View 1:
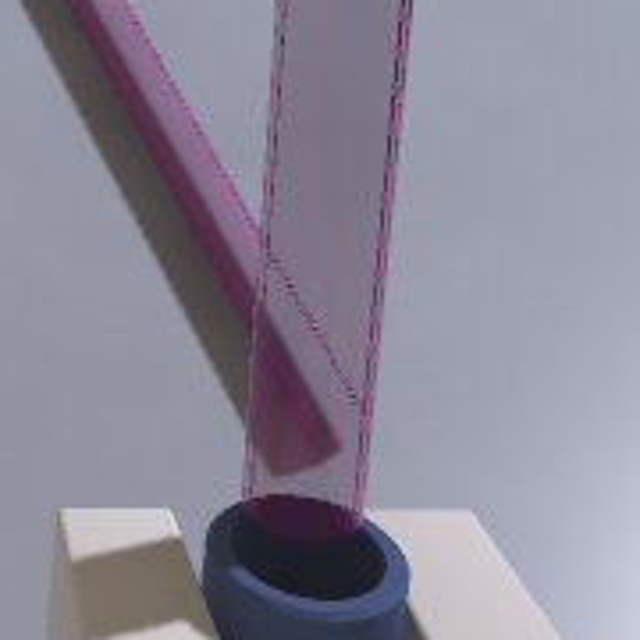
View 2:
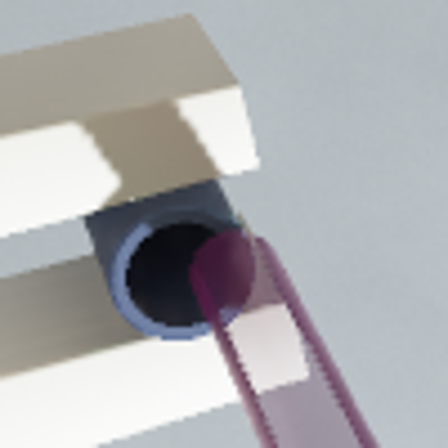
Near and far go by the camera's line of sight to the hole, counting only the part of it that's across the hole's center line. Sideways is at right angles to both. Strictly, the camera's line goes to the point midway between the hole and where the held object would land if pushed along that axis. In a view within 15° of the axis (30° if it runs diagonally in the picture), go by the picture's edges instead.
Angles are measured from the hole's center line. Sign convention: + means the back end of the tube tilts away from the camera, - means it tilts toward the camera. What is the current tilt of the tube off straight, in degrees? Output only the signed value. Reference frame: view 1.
-1.7
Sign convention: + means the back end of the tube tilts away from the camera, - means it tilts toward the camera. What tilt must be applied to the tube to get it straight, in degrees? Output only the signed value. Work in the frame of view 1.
+1.7
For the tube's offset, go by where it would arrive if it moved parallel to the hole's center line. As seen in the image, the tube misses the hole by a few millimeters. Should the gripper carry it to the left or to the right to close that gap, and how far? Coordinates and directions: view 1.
To the right, 0.7 mm
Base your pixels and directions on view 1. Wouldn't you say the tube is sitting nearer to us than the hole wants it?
No
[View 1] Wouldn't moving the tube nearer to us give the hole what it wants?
Yes
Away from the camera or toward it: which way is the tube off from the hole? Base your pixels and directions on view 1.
away
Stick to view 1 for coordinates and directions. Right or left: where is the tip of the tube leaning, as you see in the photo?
right
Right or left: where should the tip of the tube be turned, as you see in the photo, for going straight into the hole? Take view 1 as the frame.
left
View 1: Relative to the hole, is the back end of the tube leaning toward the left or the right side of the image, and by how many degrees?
Toward the left side, 2.5 degrees
